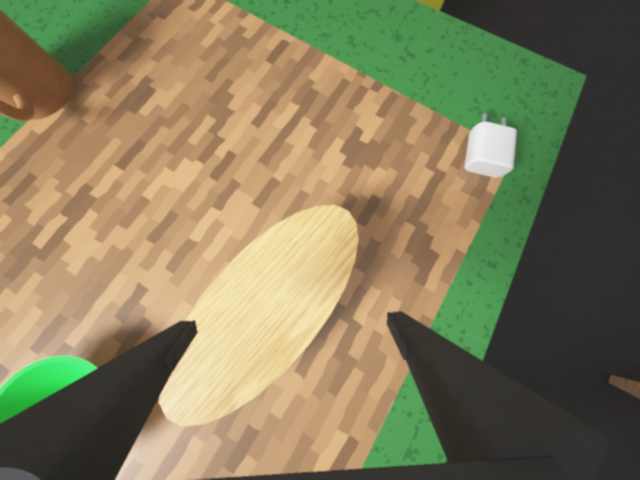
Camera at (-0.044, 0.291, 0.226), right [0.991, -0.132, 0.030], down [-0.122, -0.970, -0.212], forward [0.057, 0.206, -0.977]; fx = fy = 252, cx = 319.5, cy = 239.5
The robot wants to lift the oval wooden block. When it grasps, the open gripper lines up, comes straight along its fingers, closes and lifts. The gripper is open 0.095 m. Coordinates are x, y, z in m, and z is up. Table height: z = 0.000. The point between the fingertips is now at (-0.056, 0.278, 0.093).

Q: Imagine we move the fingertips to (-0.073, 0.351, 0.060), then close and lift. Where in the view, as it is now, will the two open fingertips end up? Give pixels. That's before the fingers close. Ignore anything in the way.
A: (189, 211) and (329, 208)

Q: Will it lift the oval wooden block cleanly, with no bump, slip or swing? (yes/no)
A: no
